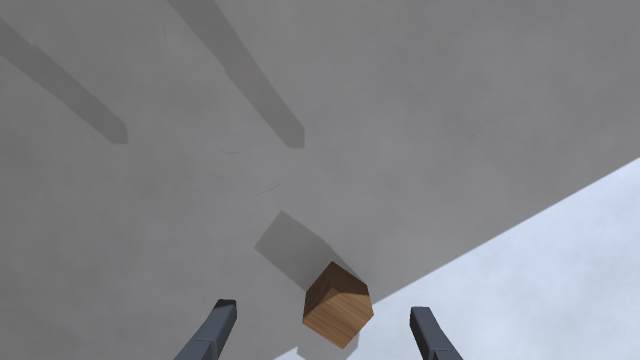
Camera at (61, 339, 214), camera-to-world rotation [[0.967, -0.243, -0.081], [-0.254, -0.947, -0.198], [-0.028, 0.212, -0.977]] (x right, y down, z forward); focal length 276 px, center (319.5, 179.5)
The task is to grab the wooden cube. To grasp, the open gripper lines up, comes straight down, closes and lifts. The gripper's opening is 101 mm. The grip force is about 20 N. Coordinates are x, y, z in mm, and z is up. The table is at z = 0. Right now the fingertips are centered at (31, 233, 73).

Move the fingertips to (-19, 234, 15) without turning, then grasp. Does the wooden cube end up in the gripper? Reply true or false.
false

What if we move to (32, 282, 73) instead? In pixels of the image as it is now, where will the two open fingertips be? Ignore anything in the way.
(211, 233) and (395, 239)
